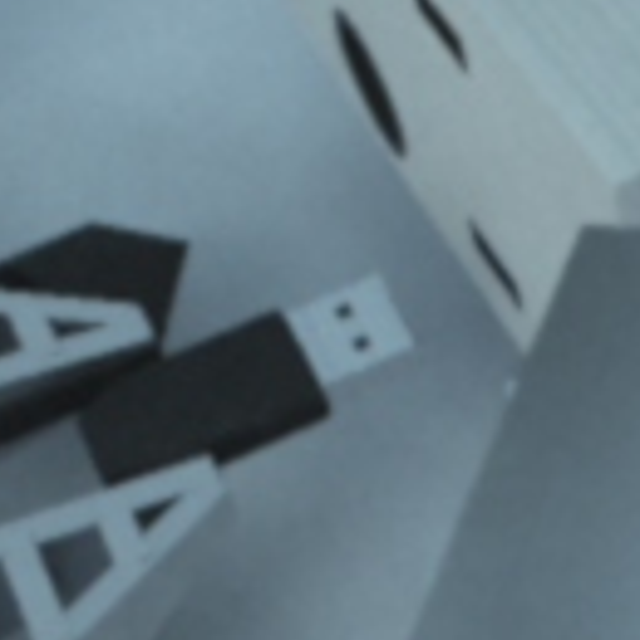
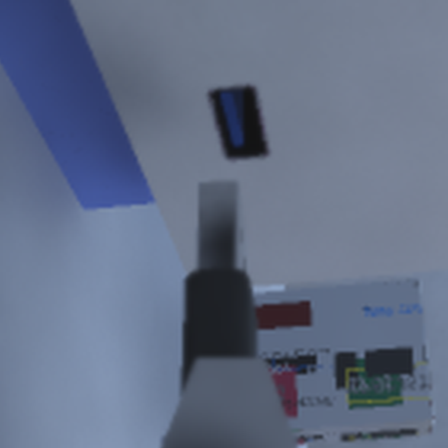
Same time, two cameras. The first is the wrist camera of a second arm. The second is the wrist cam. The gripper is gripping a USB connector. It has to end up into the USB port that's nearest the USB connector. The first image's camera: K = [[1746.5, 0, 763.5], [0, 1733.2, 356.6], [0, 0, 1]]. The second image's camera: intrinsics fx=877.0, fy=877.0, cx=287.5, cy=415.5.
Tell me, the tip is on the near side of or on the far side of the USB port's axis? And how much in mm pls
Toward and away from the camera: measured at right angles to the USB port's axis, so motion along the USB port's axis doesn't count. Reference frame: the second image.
far side, 0.1 mm
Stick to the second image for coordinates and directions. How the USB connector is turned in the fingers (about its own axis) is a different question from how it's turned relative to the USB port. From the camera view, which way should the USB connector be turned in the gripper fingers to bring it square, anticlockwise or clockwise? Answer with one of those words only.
clockwise
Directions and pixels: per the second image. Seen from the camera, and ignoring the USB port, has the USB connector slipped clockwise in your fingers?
No
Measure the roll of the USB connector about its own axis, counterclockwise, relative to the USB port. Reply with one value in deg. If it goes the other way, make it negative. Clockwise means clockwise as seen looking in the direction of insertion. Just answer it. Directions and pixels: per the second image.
-4
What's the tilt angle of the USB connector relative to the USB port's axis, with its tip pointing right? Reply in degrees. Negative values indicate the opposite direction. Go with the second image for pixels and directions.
2
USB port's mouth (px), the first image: [495, 264]
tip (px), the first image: [401, 318]
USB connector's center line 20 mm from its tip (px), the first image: [240, 390]
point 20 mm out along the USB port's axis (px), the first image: [339, 335]
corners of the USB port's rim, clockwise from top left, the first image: [468, 216], [516, 283], [522, 312], [476, 245]
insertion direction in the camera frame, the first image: [0.85, -0.43, 0.30]
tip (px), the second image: [224, 212]
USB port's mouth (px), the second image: [239, 124]
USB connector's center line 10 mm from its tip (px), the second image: [223, 285]
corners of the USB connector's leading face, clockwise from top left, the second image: [198, 180], [238, 178], [248, 240], [211, 241]
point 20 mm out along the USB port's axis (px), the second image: [243, 265]
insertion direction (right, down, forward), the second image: [-0.04, -0.93, 0.36]
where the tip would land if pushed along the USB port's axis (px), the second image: [223, 125]
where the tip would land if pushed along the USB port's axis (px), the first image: [497, 274]
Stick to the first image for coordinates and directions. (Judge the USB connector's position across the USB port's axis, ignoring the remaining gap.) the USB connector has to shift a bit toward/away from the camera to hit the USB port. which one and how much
toward, 1.7 mm
